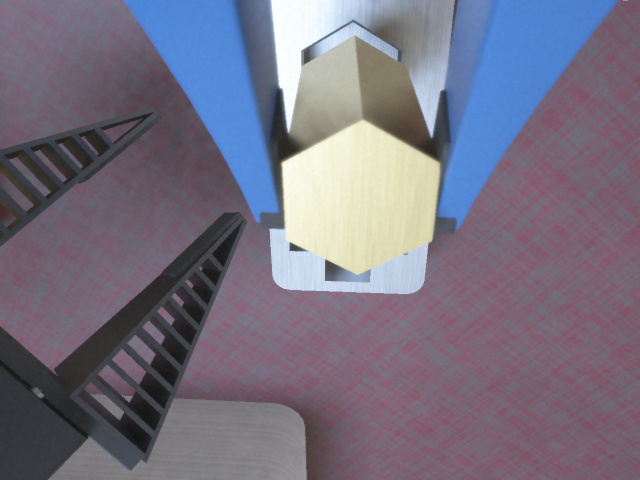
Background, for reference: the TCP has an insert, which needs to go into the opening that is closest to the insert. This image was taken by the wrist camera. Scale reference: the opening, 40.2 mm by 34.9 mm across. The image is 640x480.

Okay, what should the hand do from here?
Tilt the insert's rear end 2° to the left, pivoting on its tip. Shift the insert 0.8 mm to the left and 3.0 mm away from the viewer. Then slide it straight in.

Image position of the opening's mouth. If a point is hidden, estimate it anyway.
(351, 80)

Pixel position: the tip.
(353, 95)

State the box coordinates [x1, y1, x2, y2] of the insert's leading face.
[301, 38, 405, 147]

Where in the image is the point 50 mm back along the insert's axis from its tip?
(357, 160)

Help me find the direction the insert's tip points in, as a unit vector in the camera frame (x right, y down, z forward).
[0.03, -0.53, 0.85]

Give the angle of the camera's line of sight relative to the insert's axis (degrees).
18°

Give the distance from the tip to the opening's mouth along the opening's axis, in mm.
26.2 mm

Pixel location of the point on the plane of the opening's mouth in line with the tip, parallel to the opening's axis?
(354, 72)

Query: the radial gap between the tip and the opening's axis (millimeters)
3.1 mm
